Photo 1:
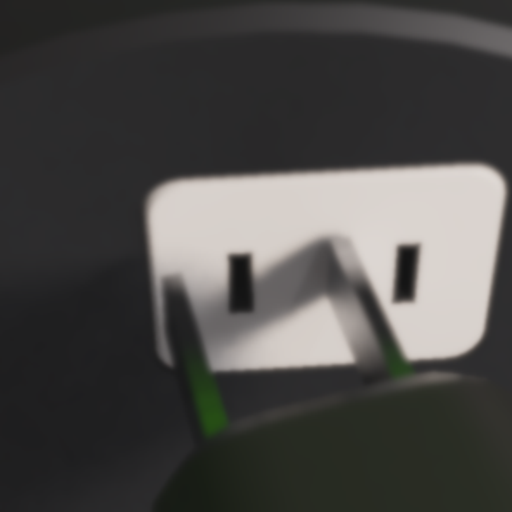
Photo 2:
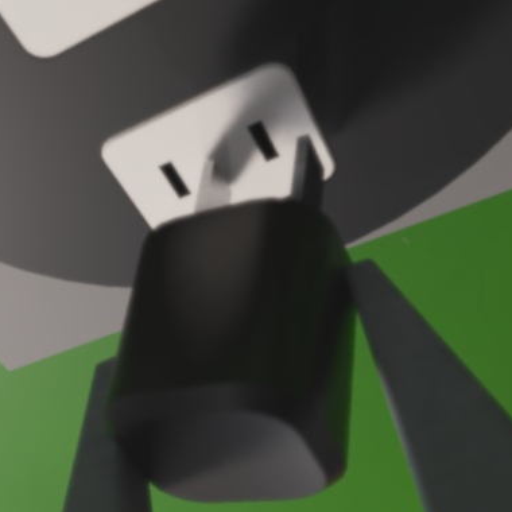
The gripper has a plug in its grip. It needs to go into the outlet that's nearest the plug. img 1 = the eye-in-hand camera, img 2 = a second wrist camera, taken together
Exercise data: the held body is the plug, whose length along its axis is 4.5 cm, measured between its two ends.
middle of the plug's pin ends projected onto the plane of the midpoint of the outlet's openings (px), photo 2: x=262, y=156
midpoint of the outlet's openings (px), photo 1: x=323, y=278
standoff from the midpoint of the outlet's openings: 1.7 mm
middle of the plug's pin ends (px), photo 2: x=263, y=163

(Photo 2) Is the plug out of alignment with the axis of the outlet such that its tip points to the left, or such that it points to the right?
right

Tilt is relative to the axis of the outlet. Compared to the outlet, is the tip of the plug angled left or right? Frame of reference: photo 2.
Right.
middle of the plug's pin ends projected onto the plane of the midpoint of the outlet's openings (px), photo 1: x=253, y=263
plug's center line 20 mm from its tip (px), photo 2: x=246, y=278
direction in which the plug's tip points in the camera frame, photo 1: [-0.27, -0.56, 0.78]

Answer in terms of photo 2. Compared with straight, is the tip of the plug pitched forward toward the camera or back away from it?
The tip is pitched forward toward the camera.

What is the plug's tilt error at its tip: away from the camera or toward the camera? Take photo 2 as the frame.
The tip is off by 2° toward the camera.
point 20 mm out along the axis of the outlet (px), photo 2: x=231, y=266
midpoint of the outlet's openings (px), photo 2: x=218, y=161
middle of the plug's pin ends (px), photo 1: x=255, y=280

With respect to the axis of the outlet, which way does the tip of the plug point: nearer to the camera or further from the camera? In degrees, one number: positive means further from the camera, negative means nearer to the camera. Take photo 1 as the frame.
-3

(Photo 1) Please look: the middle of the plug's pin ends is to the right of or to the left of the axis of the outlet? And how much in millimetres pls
5.1 mm left

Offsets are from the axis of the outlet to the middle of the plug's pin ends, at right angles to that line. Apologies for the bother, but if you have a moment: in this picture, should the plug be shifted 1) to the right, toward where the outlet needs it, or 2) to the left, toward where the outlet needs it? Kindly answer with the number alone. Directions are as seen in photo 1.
1

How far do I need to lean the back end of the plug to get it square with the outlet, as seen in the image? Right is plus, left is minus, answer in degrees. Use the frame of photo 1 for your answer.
-12°

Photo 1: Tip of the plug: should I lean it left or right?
Right.
